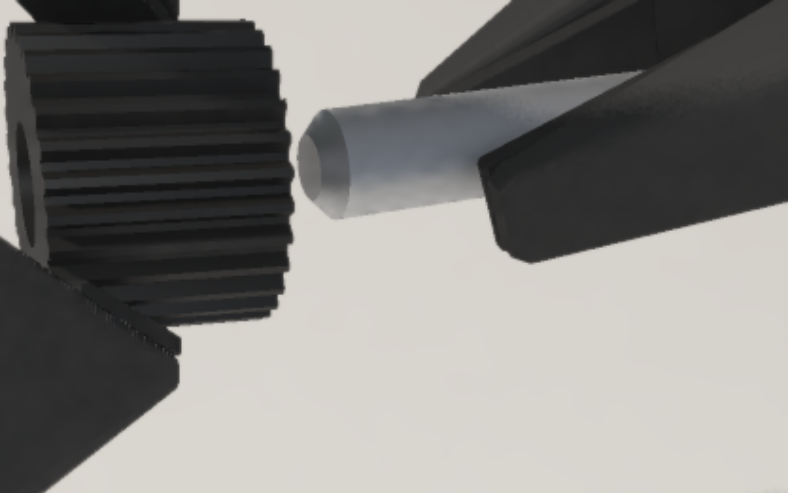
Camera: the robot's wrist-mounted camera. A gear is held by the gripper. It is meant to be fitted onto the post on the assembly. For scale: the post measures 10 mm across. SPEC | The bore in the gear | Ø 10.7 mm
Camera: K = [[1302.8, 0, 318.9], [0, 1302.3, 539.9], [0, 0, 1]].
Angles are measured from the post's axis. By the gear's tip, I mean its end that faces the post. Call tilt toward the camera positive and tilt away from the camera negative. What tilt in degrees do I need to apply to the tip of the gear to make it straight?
-3°

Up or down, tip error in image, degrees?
Down 5°
